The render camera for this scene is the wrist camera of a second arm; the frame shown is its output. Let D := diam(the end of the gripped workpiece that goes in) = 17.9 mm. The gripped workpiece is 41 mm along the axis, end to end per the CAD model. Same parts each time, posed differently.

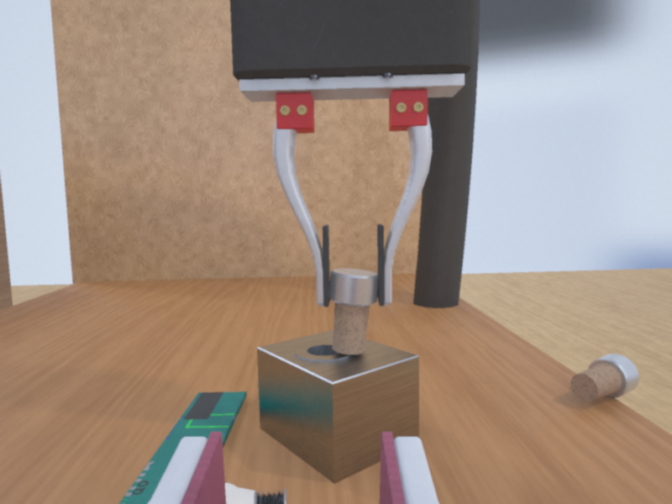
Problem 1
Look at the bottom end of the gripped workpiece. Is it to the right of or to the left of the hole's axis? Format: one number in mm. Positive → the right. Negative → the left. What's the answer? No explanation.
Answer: 12.5
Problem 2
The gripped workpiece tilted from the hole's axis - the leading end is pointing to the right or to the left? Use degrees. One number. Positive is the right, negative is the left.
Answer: -6
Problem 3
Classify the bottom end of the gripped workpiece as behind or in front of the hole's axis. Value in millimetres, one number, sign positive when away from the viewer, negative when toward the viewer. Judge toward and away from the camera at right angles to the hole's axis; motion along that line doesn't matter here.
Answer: -2.4
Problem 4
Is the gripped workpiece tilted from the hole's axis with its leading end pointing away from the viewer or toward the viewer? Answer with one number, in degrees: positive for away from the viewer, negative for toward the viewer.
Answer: 0

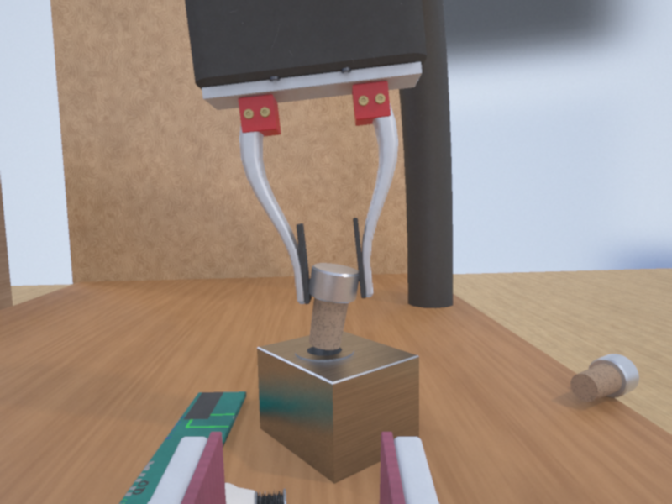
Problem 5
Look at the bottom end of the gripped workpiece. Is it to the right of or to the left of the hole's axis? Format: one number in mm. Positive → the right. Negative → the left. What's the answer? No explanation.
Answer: 0.1
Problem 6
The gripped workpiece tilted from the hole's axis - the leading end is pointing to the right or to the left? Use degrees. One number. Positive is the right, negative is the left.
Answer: -10
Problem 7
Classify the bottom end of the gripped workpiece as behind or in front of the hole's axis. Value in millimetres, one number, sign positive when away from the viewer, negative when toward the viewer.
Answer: 0.0
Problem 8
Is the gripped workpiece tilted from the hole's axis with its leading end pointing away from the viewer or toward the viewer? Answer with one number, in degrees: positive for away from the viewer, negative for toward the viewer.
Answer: 4

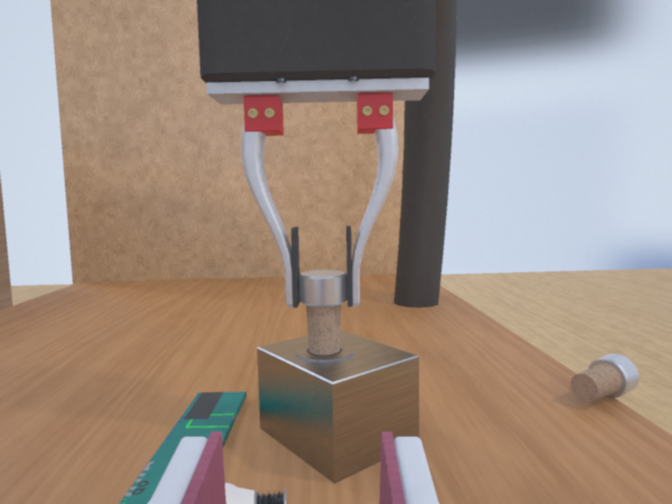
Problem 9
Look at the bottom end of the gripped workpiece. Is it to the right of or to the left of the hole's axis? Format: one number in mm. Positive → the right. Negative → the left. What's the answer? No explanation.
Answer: 0.0
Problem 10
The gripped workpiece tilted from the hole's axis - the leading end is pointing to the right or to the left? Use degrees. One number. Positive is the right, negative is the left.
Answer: 0
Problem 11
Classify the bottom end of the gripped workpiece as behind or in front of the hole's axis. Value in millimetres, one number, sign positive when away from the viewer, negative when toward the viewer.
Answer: -0.1
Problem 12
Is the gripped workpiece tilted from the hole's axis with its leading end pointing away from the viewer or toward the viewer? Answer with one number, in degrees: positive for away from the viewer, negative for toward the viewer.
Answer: 0

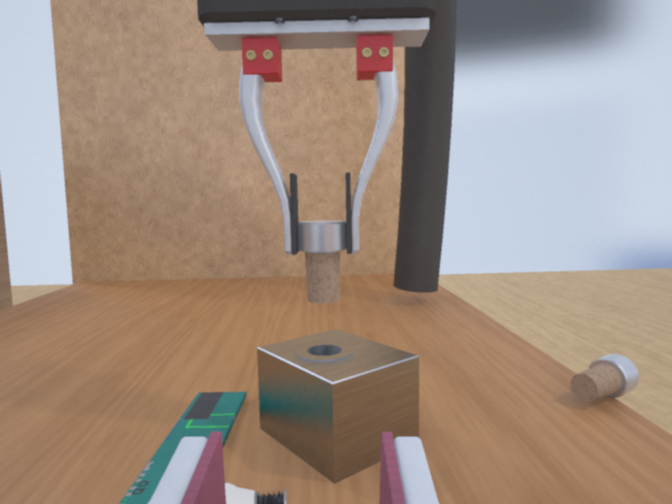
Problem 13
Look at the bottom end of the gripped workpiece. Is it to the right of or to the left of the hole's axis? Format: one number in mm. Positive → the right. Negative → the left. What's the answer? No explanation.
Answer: 0.0
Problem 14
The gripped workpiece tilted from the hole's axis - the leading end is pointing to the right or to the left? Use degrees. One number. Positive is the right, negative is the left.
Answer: 0
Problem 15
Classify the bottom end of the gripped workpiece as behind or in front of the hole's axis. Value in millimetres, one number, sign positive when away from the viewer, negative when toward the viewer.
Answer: 0.0
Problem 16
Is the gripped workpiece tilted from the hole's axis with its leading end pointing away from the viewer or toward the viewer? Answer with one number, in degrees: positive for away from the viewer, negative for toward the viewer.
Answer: 0

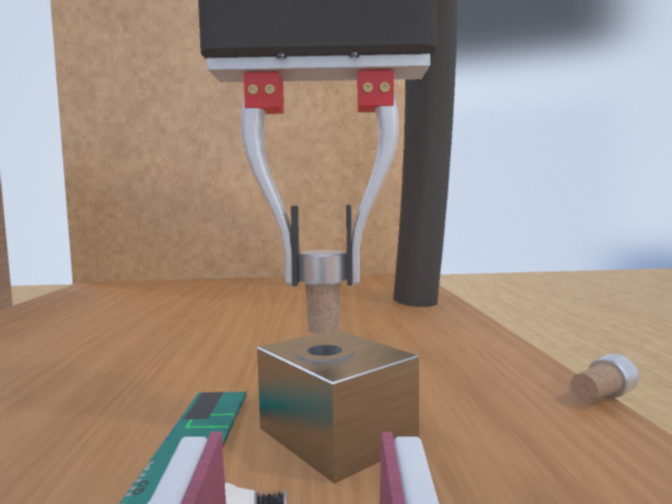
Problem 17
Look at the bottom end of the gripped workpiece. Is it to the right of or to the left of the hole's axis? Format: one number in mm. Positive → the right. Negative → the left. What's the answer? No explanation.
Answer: -0.1
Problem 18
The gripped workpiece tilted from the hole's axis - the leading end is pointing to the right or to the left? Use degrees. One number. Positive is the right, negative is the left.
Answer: 0
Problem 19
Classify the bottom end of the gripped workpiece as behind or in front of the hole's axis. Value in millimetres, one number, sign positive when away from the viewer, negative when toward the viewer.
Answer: -0.1
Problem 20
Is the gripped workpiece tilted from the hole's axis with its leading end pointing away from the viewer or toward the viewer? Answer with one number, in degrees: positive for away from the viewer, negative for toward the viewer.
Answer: 0

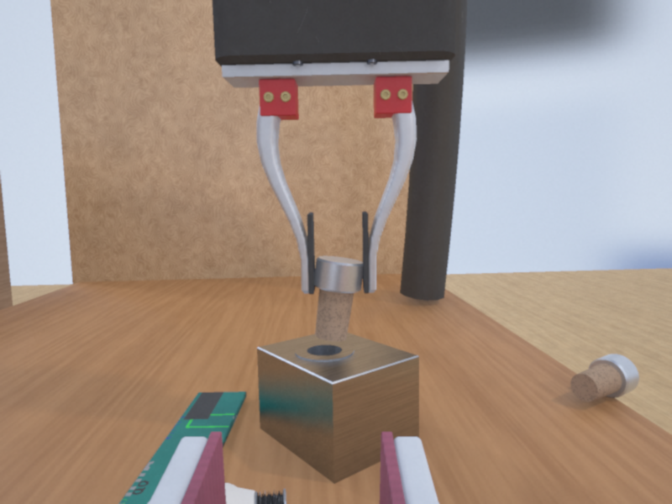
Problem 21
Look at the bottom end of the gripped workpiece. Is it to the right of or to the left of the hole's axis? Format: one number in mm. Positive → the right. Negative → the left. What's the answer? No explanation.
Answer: 3.4
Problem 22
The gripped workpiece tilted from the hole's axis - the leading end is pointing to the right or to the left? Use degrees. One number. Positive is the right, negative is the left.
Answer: -8
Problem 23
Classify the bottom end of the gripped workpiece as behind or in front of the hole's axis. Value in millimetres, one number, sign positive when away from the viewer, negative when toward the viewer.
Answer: -0.4
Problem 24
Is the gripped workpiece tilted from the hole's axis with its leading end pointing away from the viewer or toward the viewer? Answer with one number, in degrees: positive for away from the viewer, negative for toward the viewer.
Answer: 0
